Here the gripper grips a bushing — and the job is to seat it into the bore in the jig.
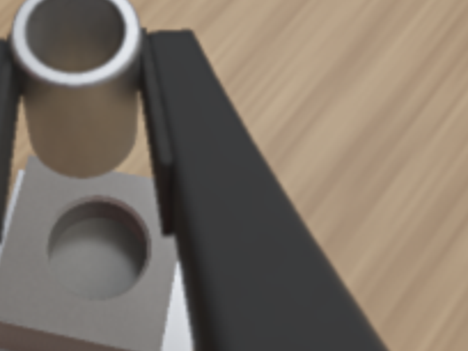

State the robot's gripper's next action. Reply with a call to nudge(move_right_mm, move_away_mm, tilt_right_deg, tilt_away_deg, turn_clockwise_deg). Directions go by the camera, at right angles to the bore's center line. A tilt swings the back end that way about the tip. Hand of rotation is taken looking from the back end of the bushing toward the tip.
nudge(0.8, 1.8, 0, 0, 0)
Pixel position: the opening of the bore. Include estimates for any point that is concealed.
(97, 246)
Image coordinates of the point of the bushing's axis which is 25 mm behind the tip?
(76, 40)
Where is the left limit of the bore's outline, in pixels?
(47, 250)
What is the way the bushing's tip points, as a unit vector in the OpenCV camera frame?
[0.04, 0.51, 0.86]
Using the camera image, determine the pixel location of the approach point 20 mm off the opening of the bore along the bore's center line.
(94, 211)
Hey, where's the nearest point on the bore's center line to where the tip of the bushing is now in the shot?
(87, 117)
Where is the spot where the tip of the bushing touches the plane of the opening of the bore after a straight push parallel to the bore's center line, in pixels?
(93, 254)
